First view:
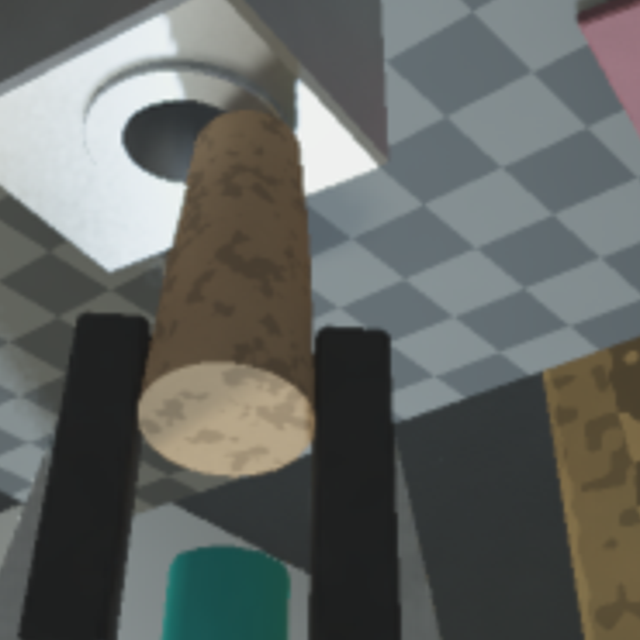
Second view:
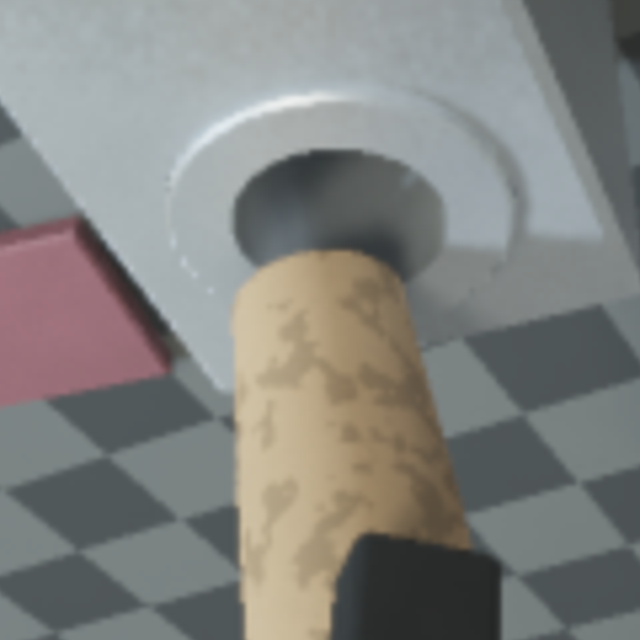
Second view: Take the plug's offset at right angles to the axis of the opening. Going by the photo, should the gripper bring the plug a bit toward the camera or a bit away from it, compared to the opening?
A bit toward the camera, 8.2 mm.
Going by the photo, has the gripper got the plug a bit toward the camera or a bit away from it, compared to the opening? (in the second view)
A bit away from the camera, 8.2 mm.
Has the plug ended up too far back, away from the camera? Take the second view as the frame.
Yes
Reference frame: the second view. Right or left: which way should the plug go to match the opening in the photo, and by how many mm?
Right, 1.4 mm
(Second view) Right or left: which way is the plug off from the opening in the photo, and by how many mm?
Left, 1.4 mm
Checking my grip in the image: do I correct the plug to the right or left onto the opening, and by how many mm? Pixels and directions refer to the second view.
Right, 1.4 mm
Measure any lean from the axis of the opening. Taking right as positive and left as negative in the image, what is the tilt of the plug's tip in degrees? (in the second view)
-9°
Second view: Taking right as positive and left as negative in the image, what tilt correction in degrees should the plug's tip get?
9°
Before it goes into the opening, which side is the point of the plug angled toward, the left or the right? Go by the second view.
It's angled toward the left.
